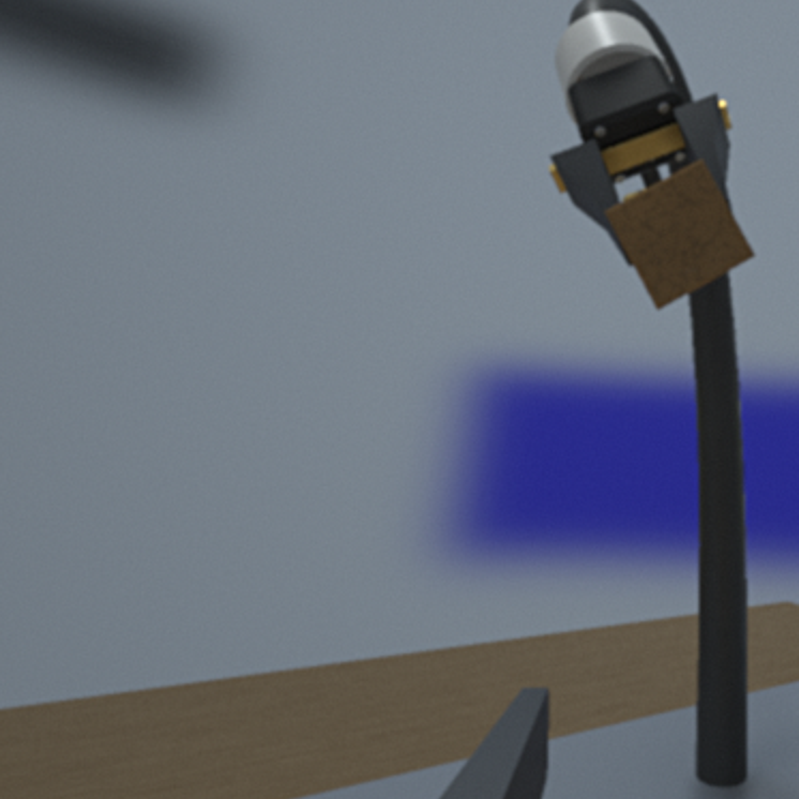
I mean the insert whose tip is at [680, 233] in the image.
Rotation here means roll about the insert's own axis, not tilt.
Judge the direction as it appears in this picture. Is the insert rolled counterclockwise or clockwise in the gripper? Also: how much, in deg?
counterclockwise, 7°
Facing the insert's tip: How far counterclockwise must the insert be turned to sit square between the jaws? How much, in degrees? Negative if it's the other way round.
-7
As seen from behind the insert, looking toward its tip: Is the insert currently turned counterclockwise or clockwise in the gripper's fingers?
clockwise
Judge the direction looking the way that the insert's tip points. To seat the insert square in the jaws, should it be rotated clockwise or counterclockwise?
counterclockwise
